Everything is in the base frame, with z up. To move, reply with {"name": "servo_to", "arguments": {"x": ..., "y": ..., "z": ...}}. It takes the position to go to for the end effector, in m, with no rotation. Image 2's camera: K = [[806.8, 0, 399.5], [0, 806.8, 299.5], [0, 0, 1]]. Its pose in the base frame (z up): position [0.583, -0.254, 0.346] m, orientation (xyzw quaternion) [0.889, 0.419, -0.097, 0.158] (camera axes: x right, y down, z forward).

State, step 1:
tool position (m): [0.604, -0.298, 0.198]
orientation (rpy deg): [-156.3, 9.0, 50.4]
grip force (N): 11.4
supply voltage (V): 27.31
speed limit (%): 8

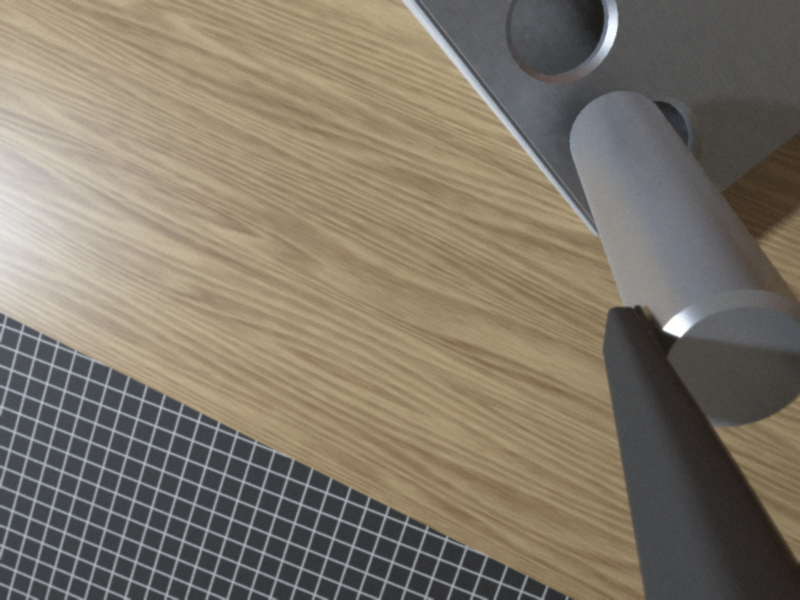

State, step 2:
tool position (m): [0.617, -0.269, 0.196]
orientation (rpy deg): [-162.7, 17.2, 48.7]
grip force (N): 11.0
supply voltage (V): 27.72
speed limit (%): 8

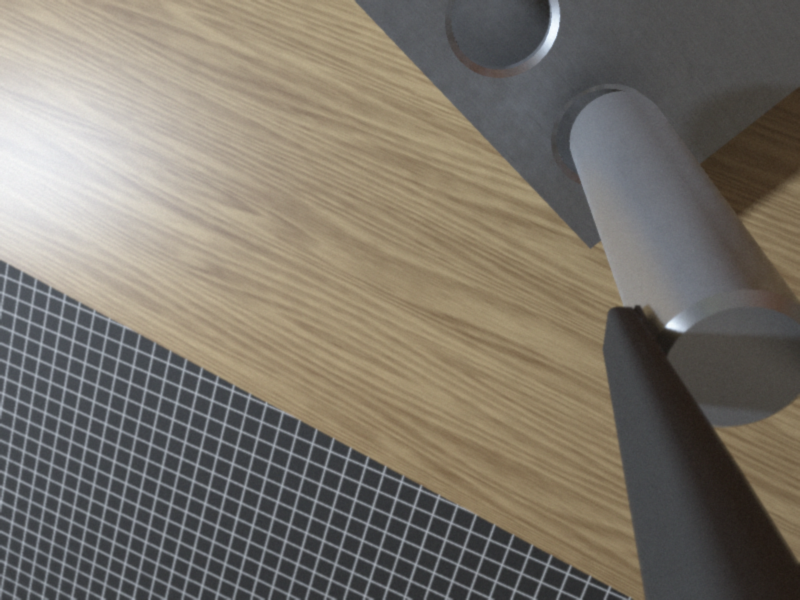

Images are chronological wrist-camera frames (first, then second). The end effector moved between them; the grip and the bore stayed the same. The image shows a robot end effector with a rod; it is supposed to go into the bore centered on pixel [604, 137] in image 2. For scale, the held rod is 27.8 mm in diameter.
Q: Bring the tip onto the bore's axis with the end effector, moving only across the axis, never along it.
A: {"name": "servo_to", "arguments": {"x": 0.620, "y": -0.273, "z": 0.195}}
